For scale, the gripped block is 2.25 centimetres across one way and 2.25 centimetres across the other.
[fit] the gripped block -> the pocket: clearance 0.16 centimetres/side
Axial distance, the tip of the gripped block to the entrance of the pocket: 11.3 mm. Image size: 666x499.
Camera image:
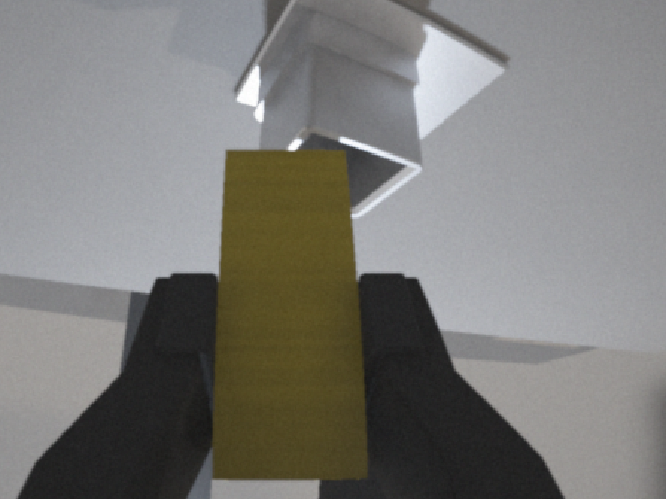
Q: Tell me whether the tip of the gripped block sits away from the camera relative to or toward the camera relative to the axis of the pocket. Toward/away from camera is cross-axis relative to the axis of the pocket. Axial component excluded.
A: toward
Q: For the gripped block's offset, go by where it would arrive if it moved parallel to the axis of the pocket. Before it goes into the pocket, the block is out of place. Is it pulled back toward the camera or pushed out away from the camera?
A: Pulled back
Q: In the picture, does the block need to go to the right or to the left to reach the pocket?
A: It needs to go to the right.
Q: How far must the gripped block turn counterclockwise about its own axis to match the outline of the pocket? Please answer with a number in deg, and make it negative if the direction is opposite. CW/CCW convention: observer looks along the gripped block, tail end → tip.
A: -23
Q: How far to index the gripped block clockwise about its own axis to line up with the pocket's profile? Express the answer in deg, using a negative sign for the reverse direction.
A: 23
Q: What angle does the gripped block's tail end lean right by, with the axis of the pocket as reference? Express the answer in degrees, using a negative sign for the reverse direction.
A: 4
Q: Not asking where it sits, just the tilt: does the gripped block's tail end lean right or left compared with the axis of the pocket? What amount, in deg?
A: right, 4°
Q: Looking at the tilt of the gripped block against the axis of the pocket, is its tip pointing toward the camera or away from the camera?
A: away
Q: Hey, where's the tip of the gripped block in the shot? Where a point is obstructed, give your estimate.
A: (284, 183)
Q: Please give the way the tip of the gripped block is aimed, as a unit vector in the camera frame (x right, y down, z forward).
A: [0.00, -0.92, 0.39]
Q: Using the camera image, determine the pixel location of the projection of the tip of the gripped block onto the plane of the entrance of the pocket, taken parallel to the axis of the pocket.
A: (286, 140)
